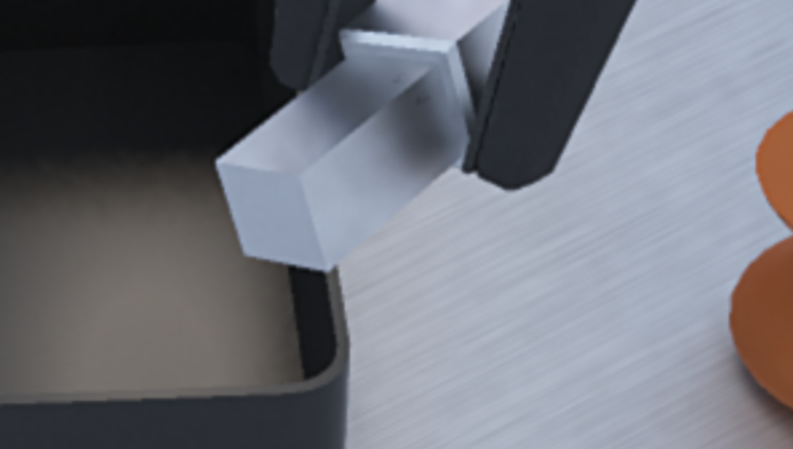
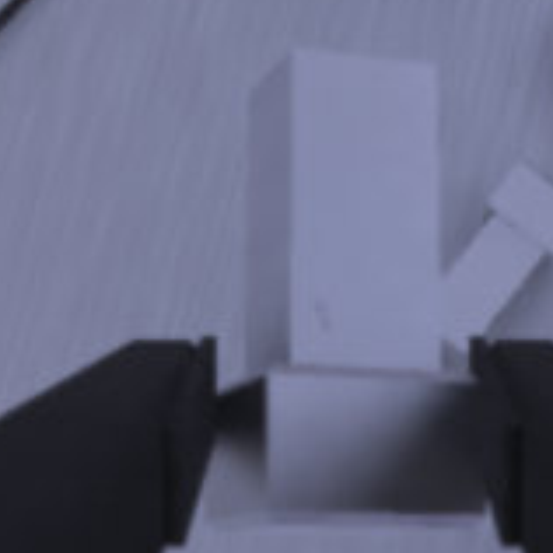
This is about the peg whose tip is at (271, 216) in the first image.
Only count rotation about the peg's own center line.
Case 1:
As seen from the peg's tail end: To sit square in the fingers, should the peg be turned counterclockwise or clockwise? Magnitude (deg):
counterclockwise, 20°

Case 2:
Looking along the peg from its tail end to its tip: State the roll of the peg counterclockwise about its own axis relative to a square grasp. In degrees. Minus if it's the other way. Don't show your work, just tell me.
-20

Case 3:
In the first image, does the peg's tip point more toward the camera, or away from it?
toward

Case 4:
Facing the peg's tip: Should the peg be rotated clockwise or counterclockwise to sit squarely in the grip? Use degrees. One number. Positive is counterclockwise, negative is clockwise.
-20
